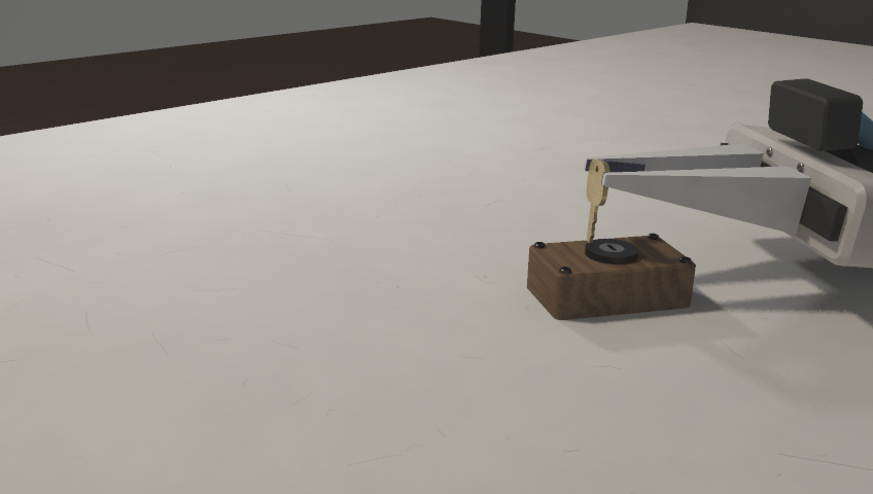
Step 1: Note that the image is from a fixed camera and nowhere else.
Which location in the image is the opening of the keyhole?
(611, 247)
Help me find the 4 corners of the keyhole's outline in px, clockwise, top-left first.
(606, 245), (610, 244), (617, 250), (612, 250)
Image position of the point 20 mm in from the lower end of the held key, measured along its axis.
(594, 208)
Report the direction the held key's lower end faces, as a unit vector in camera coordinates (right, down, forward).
[-0.09, 0.97, 0.23]
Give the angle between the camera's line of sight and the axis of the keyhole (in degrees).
69
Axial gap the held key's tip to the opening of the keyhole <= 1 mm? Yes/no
yes
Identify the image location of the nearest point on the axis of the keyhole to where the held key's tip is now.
(611, 247)
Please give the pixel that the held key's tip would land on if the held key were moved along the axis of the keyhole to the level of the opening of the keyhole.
(589, 243)
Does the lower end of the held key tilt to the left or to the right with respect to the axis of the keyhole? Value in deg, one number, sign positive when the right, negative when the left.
-2
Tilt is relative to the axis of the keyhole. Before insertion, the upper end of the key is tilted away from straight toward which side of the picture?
Right
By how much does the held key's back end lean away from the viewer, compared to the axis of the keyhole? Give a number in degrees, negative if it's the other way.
9
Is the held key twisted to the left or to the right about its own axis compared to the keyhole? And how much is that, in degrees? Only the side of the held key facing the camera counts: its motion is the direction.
Hard to tell from this view: probably between 32° left and 2° right. A closer look or another angle would help.
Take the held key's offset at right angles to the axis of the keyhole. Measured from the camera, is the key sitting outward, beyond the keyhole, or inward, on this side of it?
Outward
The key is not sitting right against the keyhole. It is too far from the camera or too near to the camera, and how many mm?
Too far from the camera, by 4 mm.
